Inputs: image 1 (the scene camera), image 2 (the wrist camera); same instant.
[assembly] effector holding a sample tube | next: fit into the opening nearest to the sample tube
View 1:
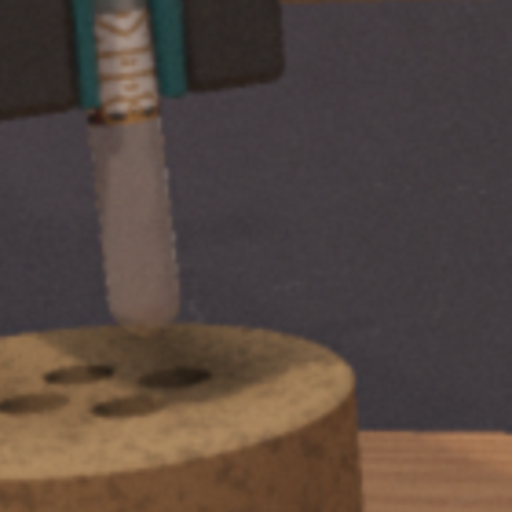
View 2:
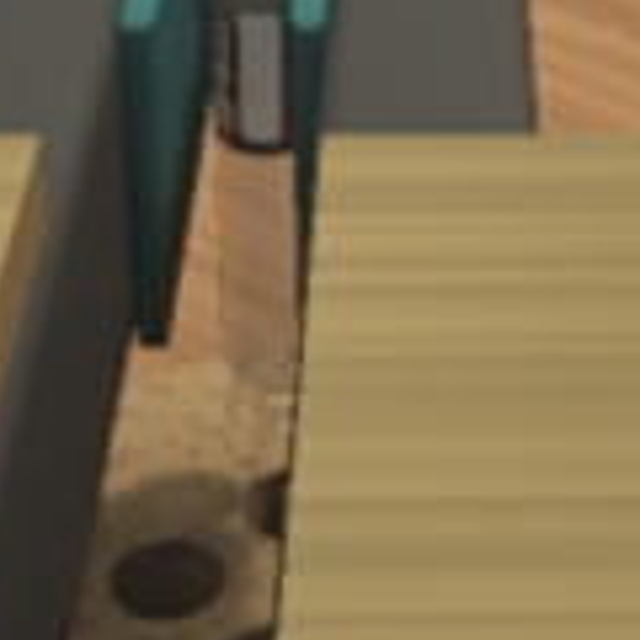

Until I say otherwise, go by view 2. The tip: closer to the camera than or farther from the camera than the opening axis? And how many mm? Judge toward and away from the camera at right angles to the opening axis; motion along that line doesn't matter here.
farther, 3.7 mm
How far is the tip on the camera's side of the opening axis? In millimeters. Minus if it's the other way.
-3.7
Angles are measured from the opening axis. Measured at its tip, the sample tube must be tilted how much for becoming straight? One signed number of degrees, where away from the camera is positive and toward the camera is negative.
-4°
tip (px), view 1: [148, 333]
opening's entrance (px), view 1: [128, 407]
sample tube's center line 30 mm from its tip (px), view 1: [118, 73]
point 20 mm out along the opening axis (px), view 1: [112, 240]
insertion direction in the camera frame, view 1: [0.10, 0.97, 0.21]
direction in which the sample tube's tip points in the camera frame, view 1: [0.12, 0.98, 0.15]
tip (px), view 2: [273, 380]
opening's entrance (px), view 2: [296, 504]
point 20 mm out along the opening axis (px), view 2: [294, 294]
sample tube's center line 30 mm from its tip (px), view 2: [265, 66]
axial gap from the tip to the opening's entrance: 9.3 mm
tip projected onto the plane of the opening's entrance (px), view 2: [274, 475]
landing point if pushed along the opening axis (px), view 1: [155, 411]
